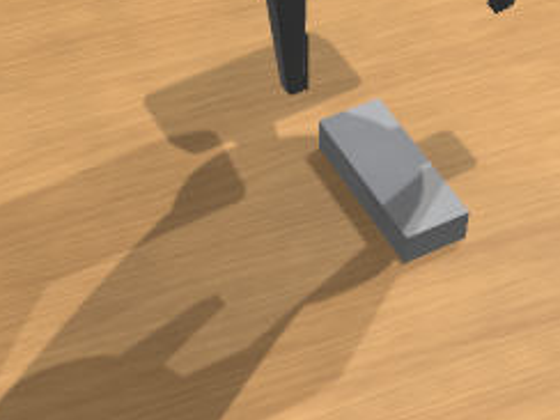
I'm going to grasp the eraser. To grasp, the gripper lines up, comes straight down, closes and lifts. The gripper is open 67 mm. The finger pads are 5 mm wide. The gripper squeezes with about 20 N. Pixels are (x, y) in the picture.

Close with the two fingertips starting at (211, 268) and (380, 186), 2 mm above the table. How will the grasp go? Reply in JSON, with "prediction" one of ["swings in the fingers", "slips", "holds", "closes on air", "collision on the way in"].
{"prediction": "collision on the way in"}
